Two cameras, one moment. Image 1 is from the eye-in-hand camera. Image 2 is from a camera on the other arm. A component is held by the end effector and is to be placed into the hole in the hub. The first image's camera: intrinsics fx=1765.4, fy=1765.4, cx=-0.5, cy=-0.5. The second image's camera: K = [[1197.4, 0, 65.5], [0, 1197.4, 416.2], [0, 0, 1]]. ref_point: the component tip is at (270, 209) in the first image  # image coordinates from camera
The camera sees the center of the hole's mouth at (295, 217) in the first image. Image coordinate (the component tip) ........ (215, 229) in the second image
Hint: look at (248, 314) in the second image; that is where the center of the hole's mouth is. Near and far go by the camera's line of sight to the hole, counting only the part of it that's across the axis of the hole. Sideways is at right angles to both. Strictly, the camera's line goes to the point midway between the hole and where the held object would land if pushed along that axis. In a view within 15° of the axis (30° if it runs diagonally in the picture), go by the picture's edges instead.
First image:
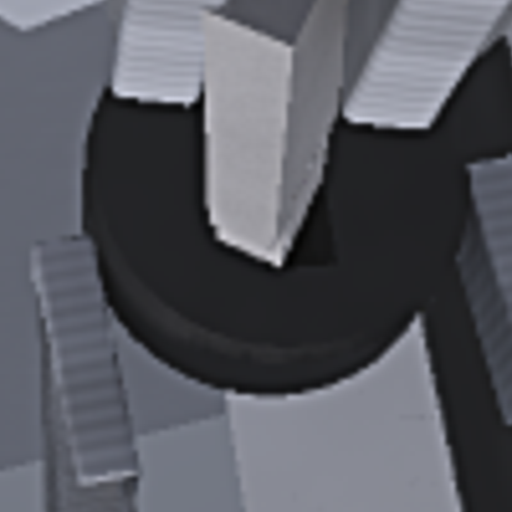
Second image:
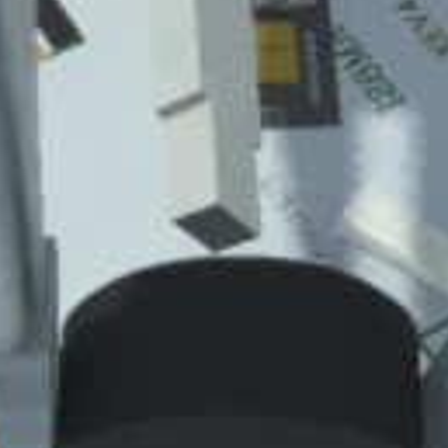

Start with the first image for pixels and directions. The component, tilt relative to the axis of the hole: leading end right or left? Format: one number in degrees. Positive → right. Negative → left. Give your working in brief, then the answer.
Leading end at (270, 209)
50 mm back along its center line: (283, 47)
If it were straight, that would be at (329, 40)
The difference has a component of 40.5 px left
At about 11.64 px/mm, that's 40.5 / 11.64 = 3.5 mm
Its rear end leans asin(3.5 / 50) = 4° that way, so its leading end points right
Answer: 4
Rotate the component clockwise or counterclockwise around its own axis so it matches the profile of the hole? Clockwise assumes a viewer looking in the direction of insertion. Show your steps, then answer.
Across its leading end, its midline runs from (241, 196) to (299, 222)
Matched to the hole, that would run from (238, 212) to (301, 205)
So it's rolled about 32° clockwise
Answer: counterclockwise
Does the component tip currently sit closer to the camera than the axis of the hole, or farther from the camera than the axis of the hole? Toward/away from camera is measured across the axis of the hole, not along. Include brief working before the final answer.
The first image: leading end at (270, 209), hole at (295, 217)
The second image: leading end at (215, 229), hole at (248, 314)
Let g be the gap along the axis, d the offset away from the first image's camera, and s the offset to the right in the first image
s ≈ -3.0 mm
In the first image it looks -0.2 mm out along the axis: 0.31 g + 0.95 d + 0.02 s = -0.2
In the second image it looks 11.1 mm out along the axis: 0.89 g - 0.4 d + 0.2 s = 11.1
Solving: g = 11.4 mm, d = -3.9 mm
Answer: closer
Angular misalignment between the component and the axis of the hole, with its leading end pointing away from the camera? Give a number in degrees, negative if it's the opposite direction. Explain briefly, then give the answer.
Leading end at (270, 209)
50 mm back along its center line: (283, 47)
If it were straight, that would be at (329, 40)
The difference has a component of 22.0 px closer to the camera
At about 10.54 px/mm, that's 22.0 / 10.54 = 2.1 mm
Its rear end leans asin(2.1 / 50) = 2° that way, so its leading end points farther from the camera
Answer: 2
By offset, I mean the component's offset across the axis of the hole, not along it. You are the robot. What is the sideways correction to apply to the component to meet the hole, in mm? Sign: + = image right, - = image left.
+3.0 mm
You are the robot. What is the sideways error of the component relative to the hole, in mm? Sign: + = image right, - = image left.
-3.0 mm
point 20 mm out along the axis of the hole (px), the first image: (316, 163)
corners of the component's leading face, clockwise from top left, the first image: (261, 154), (319, 179), (279, 265), (221, 238)
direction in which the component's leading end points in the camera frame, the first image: [0.12, 0.39, 0.91]
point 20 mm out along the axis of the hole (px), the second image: (250, 181)
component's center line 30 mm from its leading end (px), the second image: (203, 43)
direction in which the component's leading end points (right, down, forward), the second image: [0.01, 0.93, -0.37]
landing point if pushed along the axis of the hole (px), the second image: (213, 306)
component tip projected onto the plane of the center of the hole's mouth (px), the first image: (260, 237)
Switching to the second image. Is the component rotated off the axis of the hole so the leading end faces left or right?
right
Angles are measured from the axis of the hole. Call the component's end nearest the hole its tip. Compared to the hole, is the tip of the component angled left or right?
Right.
